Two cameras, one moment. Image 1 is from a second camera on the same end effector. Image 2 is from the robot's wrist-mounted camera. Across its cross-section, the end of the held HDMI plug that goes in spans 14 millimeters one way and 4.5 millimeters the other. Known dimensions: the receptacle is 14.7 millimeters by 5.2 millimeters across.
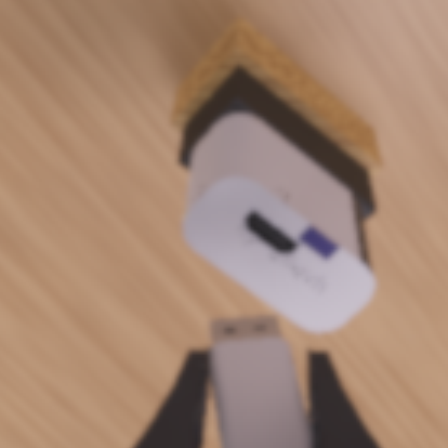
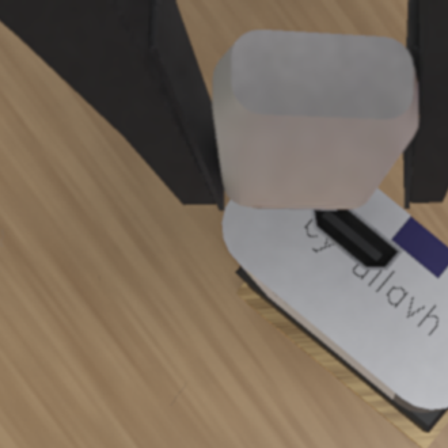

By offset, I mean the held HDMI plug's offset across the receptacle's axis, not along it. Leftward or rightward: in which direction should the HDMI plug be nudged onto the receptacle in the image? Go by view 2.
Rightward
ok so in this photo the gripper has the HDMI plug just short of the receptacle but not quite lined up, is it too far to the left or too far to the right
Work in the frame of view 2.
too far to the left
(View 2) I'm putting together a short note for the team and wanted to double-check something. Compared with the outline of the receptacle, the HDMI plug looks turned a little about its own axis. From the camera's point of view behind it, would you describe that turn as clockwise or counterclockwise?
Counterclockwise
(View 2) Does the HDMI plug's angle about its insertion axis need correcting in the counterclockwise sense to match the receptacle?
No.
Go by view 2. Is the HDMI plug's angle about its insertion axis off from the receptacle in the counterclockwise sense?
Yes.
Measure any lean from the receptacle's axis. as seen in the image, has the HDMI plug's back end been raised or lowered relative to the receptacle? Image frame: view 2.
it's been lowered.
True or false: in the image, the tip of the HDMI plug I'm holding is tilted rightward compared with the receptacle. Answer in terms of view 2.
False
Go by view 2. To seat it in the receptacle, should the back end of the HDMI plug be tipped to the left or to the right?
left
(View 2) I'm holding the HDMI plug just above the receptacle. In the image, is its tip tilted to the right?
No
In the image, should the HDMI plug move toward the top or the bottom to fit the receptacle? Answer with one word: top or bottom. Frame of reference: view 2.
top
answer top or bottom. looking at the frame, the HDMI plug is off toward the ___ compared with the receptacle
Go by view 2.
bottom
